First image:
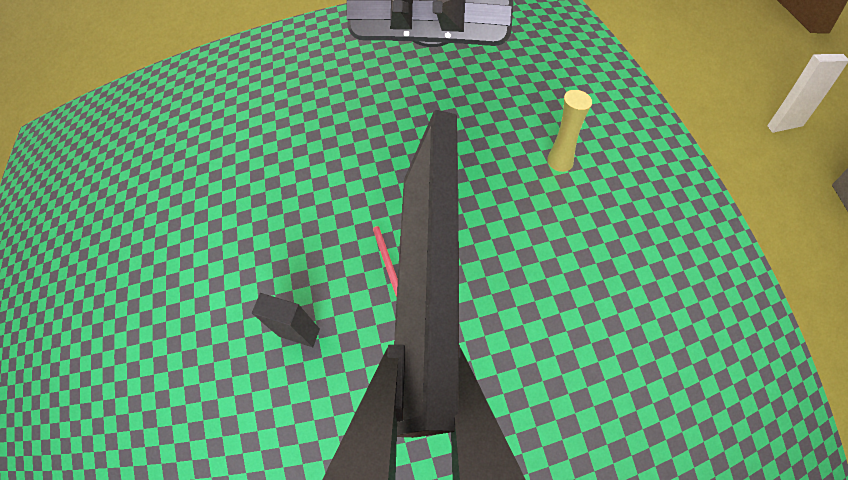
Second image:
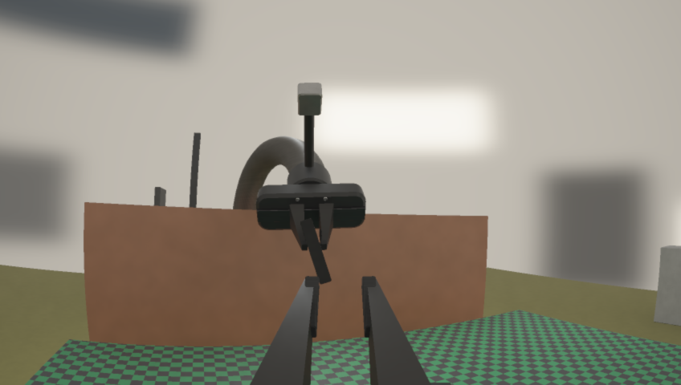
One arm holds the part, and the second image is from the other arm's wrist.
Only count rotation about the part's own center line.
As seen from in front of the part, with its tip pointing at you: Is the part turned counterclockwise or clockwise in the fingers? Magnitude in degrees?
Counterclockwise, 15.9 deg

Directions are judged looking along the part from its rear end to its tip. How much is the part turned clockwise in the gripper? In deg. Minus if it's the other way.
+15.9

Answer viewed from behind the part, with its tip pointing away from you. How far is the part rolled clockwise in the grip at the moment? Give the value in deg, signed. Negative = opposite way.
+15.9

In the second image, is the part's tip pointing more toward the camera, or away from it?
Toward
